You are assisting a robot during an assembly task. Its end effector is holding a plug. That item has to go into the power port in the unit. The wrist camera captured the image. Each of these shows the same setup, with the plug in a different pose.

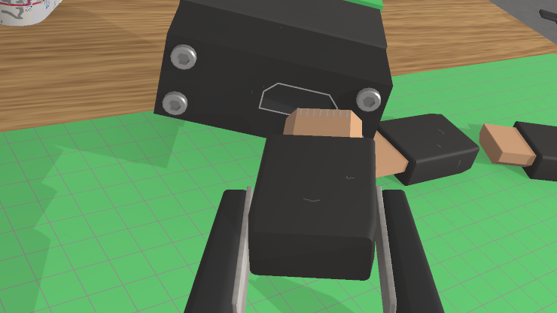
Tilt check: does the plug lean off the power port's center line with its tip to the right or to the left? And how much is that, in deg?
right, 4°
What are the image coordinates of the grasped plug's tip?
(324, 121)
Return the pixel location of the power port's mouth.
(299, 102)

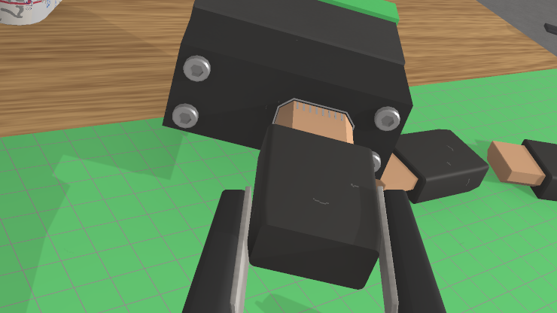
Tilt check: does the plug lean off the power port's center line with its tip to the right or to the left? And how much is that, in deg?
0°
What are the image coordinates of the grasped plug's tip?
(315, 119)
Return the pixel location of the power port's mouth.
(315, 119)

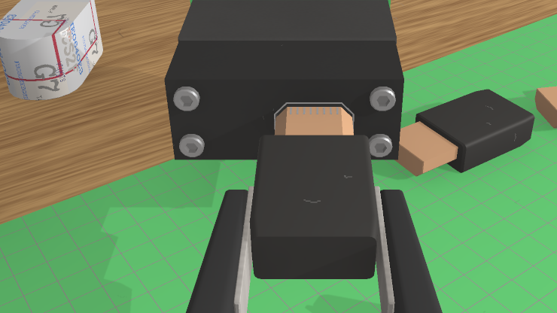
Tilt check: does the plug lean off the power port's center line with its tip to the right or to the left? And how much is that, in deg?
0°
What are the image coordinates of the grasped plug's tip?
(314, 119)
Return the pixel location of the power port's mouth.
(314, 117)

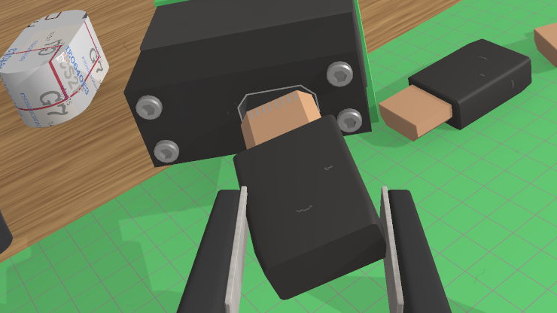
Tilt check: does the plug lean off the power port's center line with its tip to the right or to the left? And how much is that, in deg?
left, 14°
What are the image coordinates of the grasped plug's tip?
(276, 111)
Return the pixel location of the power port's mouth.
(277, 104)

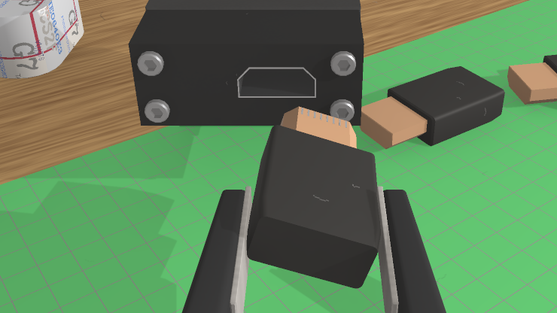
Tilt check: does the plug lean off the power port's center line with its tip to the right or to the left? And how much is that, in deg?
right, 2°
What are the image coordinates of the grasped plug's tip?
(319, 126)
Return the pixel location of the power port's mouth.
(276, 82)

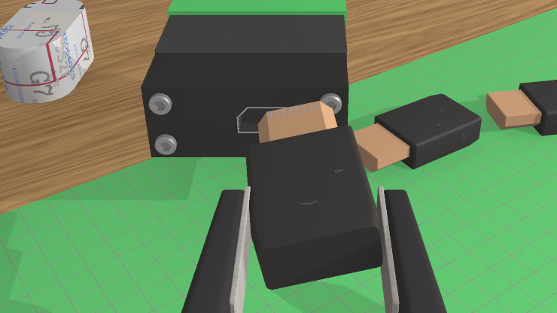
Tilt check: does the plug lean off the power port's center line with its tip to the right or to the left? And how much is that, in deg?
left, 7°
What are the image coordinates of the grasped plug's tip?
(295, 118)
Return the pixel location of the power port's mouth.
(271, 120)

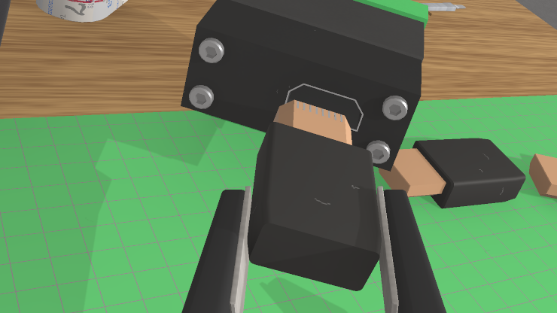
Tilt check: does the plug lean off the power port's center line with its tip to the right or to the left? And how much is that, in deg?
left, 9°
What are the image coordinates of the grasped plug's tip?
(314, 119)
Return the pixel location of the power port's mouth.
(324, 105)

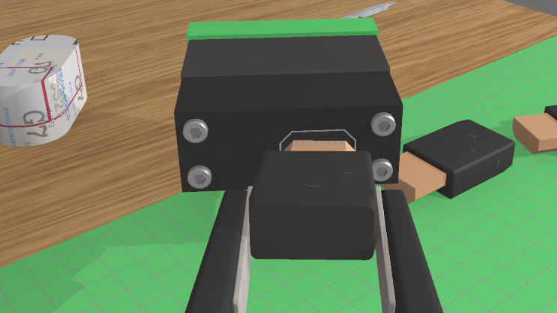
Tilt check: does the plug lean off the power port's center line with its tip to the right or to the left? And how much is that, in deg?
right, 4°
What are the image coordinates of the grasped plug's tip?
(319, 154)
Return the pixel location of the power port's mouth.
(318, 144)
